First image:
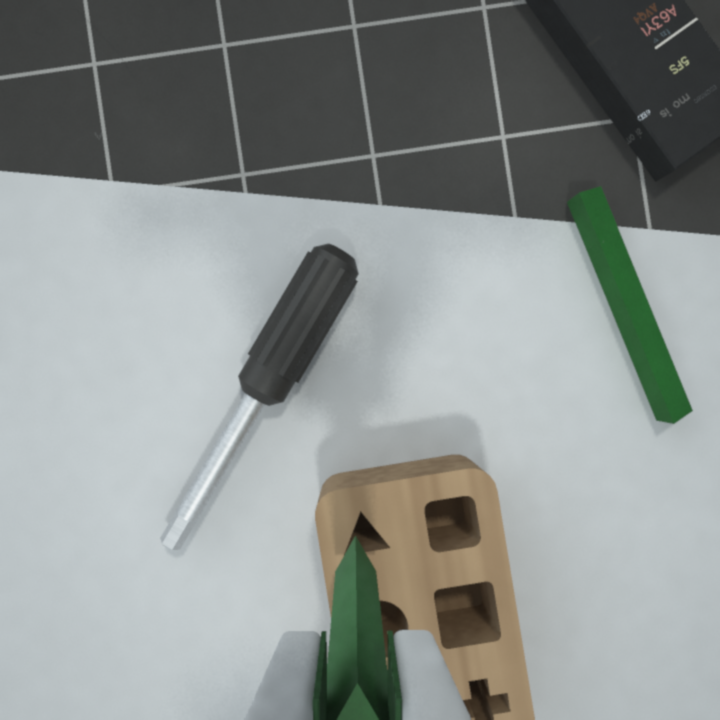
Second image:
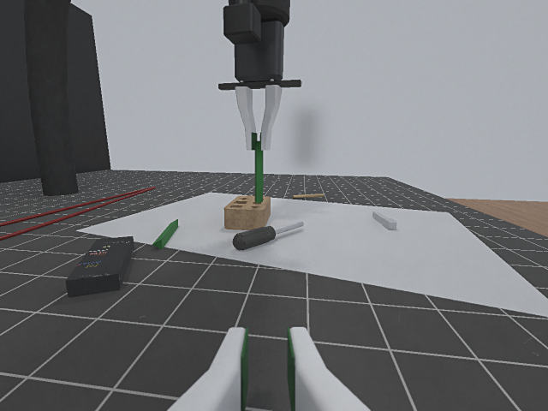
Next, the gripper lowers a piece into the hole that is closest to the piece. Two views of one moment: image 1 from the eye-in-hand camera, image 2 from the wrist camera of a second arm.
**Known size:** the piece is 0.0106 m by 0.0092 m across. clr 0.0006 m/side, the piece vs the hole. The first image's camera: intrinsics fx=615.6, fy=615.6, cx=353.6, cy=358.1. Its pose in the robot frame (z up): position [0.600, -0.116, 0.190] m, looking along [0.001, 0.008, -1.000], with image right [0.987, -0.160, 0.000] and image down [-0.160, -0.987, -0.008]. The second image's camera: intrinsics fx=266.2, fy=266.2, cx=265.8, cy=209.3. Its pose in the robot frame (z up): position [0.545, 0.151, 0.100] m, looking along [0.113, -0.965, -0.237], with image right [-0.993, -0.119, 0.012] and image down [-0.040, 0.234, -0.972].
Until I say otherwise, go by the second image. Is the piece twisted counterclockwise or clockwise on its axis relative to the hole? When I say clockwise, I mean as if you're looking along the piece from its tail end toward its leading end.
clockwise
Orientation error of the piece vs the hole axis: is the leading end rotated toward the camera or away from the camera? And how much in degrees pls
0 degrees
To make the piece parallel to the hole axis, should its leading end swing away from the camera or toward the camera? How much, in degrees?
0 degrees
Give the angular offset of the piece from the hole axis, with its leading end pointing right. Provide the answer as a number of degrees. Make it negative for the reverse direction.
0
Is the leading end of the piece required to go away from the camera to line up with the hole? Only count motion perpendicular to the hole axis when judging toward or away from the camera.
no
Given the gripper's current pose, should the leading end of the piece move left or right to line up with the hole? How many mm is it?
left, 3.5 mm
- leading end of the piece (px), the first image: (355, 559)
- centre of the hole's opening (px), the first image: (365, 538)
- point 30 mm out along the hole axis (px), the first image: (367, 577)
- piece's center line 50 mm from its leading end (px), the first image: (356, 650)
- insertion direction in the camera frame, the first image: [0.00, 0.01, 1.00]
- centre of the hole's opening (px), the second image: (255, 207)
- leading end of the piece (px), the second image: (258, 202)
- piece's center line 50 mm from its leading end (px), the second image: (258, 160)
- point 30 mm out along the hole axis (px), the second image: (255, 182)
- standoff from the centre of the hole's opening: 5.6 mm
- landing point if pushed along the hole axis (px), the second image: (258, 206)
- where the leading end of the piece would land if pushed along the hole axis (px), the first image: (355, 552)
